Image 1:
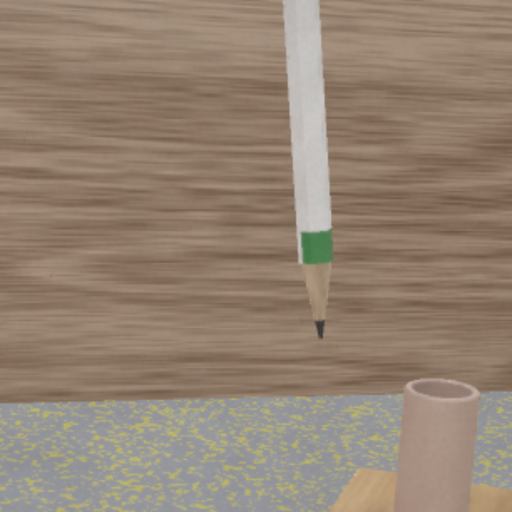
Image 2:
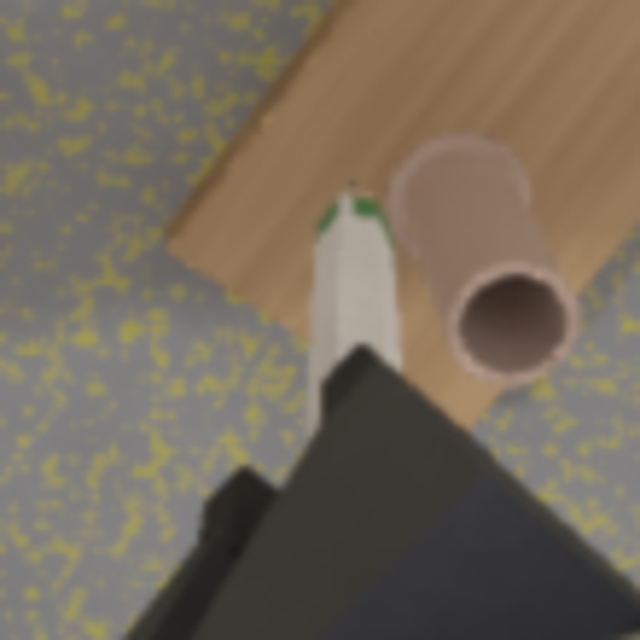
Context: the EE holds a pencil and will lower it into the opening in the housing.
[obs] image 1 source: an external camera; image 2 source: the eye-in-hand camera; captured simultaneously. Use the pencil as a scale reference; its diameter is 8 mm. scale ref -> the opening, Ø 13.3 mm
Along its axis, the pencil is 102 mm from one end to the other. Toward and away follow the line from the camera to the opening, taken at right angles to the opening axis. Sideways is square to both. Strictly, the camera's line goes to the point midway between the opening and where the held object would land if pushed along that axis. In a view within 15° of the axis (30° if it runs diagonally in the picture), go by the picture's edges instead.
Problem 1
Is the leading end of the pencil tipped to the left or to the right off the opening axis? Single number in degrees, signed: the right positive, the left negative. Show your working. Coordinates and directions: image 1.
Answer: Leading end at (320,338)
50 mm back along its center line: (307,115)
If it were straight, that would be at (337,116)
The difference has a component of 30.5 px to the left
At about 4.58 px/mm, that's 30.5 / 4.58 = 6.7 mm
Its back end leans asin(6.7 / 50) = 8° that way, so its leading end points to the right
=> 8
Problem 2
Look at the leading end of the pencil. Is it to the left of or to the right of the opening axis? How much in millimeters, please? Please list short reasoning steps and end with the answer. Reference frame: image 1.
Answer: Leading end at (320,338), opening at (442,389)
Gap along the axis ≈ 6.4 mm
Pushed straight in, it lands at (318,365)
Its miss has a component of 125.2 px to the left
Scale that way ≈ 4.51 px/mm
Offset = 125.2 / 4.51 = 27.8 mm
=> 27.8 mm left
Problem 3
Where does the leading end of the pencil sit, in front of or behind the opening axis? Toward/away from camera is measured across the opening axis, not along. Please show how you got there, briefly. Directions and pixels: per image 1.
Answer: Image 1: leading end at (320,338), opening at (442,389)
Image 2: leading end at (353,184), opening at (513,325)
Let g be the gap along the axis, d the offset away from image 1's camera, and s the offset to the right in image 1
s ≈ -27.8 mm
In image 1 it looks 8.6 mm out along the axis: 0.96 g + 0.28 d + 0.01 s = 8.6
In image 2 it looks -10.1 mm across the axis (right is positive): 0.77 d + 0.64 s = -10.1
Solving: g = 6.3 mm, d = 10.0 mm
=> Behind
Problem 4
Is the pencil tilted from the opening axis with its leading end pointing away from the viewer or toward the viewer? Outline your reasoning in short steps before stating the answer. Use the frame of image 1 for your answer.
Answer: If it were straight, the pencil would be seen about 75° from end-on
It's seen about 77° from end-on
Its back end leans 77 - 75 = 2° away from the viewer, so its leading end points toward the viewer
=> Toward
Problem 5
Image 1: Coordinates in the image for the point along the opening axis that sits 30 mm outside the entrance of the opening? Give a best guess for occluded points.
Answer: (455,254)
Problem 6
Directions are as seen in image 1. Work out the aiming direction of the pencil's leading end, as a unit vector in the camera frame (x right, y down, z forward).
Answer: [0.05, 0.98, 0.17]
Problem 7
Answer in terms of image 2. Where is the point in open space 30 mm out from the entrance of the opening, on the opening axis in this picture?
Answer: (565,440)
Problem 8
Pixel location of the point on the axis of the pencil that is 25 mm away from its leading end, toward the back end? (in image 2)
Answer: (354,249)
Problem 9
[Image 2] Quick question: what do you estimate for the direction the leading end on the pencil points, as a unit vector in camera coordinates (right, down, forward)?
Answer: [0.00, -0.20, 0.98]
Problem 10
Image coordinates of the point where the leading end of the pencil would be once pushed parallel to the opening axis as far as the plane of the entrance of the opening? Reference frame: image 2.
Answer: (347,165)
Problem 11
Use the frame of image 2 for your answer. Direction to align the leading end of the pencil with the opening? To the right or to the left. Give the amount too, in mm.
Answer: 11.6 mm right
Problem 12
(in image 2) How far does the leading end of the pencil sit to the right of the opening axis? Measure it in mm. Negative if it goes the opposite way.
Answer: -11.6
